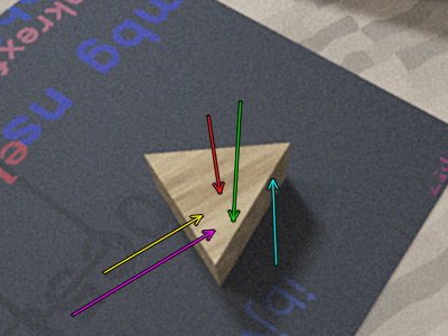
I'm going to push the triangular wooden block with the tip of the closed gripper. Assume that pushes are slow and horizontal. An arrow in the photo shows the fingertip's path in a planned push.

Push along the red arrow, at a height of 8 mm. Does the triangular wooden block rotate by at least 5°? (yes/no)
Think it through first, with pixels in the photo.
The push goes from (208, 116) to (219, 192).
In the photo, it goes mostly down.
The center of mass is at (219, 200). Projected to the push's height, it's at (220, 205).
The push's line passes through the center of mass.
Pushing down, through the center of mass, slides it with almost no turn.
Answer: no
